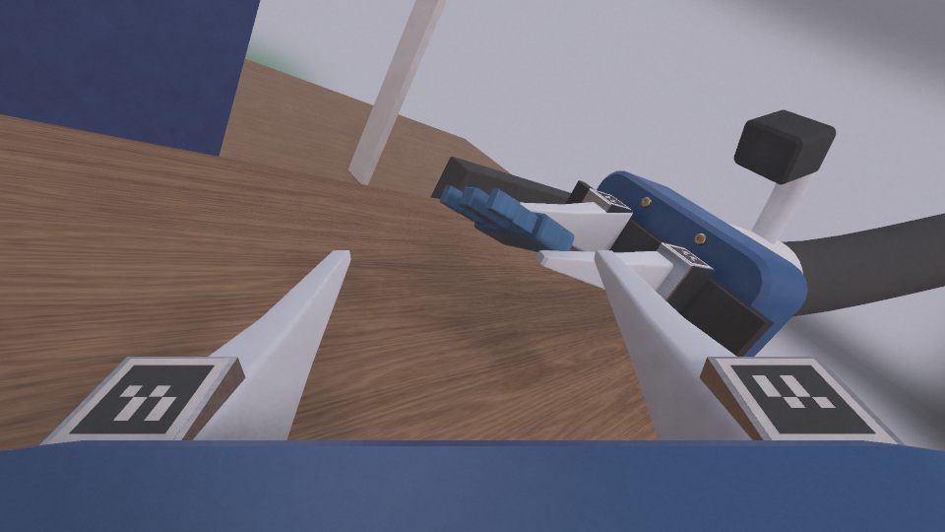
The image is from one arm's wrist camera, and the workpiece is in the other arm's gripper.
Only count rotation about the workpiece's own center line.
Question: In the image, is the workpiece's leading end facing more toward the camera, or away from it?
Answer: toward
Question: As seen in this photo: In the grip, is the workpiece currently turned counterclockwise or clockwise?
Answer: counterclockwise
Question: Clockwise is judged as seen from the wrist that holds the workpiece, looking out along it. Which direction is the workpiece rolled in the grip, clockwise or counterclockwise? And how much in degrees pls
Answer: 26° clockwise
